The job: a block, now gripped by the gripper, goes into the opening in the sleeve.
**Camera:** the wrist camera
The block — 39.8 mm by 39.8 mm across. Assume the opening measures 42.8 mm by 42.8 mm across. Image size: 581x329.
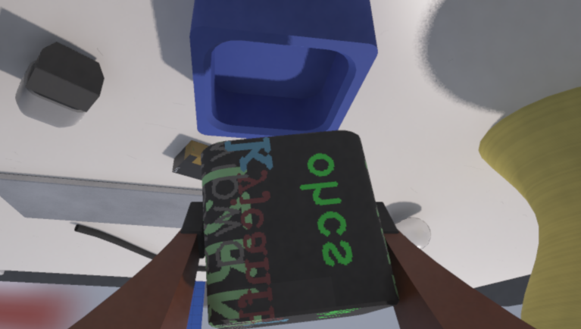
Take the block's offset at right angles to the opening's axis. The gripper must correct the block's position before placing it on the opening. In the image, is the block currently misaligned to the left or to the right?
To the right
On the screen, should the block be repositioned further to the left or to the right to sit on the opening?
It should be repositioned further to the left.
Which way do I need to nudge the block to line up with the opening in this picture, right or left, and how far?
Left, 1 mm
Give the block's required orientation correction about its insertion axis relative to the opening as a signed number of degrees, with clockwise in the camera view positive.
7°
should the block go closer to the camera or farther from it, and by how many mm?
farther from the camera, 8 mm
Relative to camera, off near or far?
Near
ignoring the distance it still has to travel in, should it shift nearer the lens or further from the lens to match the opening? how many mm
further from the lens, 8 mm
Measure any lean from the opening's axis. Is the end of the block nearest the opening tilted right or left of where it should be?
left
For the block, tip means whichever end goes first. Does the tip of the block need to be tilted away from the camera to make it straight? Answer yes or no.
yes
